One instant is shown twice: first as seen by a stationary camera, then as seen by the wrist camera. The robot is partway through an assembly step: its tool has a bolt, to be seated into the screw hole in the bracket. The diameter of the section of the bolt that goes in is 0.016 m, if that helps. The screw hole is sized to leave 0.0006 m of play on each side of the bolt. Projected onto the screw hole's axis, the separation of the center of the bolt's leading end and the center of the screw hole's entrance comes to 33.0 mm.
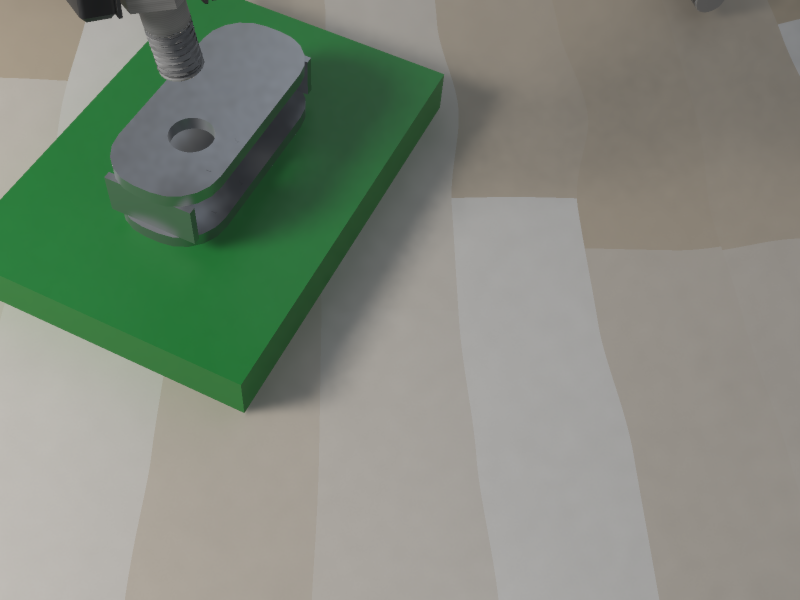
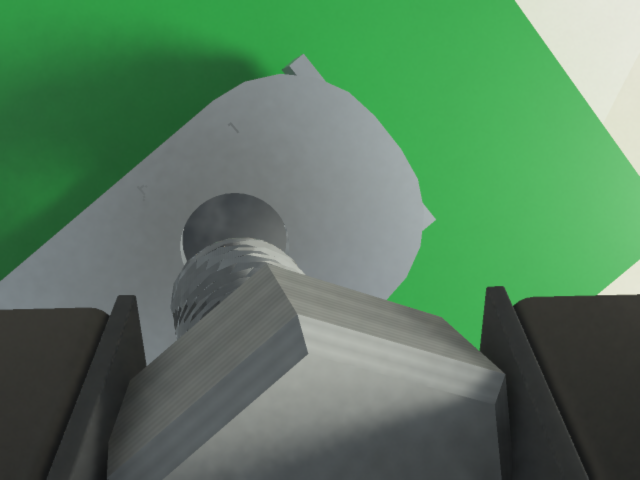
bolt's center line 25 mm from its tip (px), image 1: (162, 6)
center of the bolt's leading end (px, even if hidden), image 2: (239, 300)

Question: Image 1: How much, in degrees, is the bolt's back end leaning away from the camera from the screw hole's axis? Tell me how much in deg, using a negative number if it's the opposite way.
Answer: 3

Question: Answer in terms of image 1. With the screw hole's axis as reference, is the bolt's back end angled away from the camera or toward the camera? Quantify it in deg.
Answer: away, 3 deg
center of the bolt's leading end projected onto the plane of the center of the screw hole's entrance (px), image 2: (235, 246)
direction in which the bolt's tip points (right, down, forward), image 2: [-0.23, -0.25, 0.94]
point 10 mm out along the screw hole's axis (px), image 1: (188, 115)

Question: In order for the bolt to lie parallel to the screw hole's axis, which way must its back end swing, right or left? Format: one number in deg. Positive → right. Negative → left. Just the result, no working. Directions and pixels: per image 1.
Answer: 7

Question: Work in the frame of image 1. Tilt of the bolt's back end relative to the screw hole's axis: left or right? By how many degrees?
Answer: left, 7 deg
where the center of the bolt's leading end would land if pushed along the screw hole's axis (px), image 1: (191, 134)
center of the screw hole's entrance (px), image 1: (191, 134)
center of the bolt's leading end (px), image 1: (181, 66)
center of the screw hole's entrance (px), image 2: (235, 246)

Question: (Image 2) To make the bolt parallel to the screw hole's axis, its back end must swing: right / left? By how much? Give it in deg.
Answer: left, 7 deg
